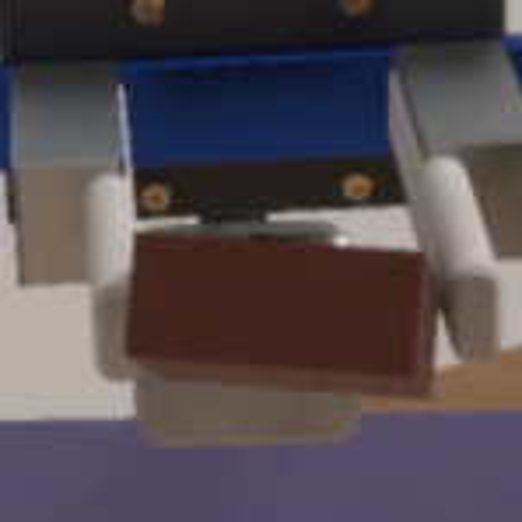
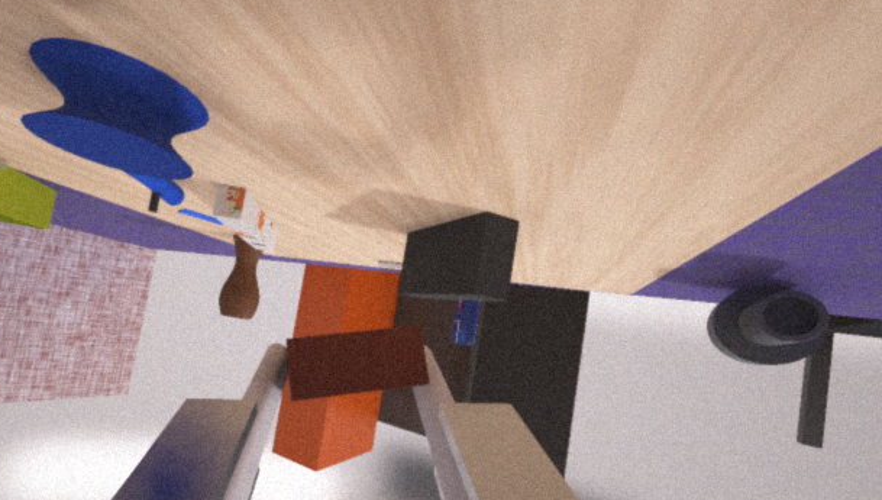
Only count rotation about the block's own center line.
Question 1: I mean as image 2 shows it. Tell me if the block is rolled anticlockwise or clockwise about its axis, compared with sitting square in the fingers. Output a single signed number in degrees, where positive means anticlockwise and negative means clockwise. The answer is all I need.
7.9
